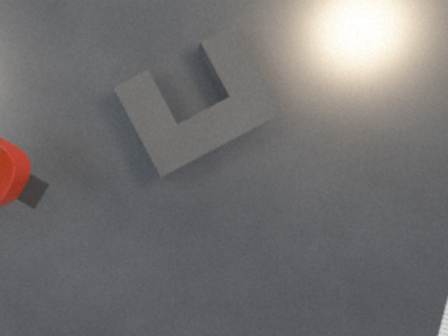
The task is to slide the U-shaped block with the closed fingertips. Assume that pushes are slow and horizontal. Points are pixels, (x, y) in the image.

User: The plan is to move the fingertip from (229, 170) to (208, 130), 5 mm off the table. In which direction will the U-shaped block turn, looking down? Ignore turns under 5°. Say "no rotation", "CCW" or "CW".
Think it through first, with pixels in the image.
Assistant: In the image, it goes mostly up.
The center of mass is at (199, 108).
The push's line passes through the center of mass.
Pushing up, through the center of mass, slides it with almost no turn.
Answer: no rotation
